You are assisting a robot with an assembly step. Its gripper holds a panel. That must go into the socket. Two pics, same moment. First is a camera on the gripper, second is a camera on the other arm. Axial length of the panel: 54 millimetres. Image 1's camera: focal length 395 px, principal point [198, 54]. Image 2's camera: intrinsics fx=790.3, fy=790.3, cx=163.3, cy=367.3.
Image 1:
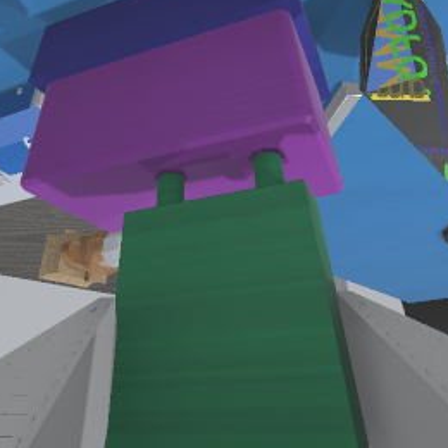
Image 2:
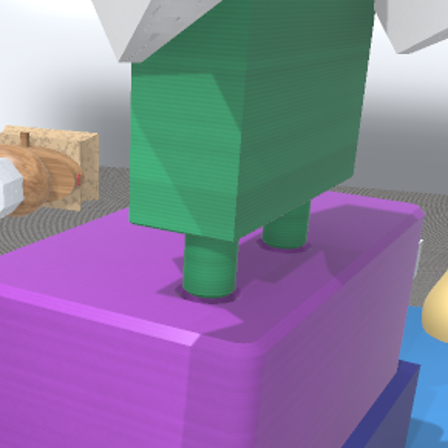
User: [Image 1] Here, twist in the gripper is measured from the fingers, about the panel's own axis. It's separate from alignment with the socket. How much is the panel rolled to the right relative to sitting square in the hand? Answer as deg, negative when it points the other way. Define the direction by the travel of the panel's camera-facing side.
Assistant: -23
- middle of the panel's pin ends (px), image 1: [216, 167]
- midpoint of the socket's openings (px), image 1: [217, 167]
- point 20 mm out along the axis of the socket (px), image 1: [221, 245]
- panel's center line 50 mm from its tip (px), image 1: [230, 417]
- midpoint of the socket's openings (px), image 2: [249, 266]
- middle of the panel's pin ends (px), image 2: [249, 265]
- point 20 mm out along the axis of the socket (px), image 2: [260, 134]
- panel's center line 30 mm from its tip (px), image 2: [266, 59]
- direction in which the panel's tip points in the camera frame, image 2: [-0.03, 0.90, 0.44]
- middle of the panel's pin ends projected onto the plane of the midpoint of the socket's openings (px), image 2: [249, 265]
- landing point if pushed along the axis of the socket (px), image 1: [216, 167]
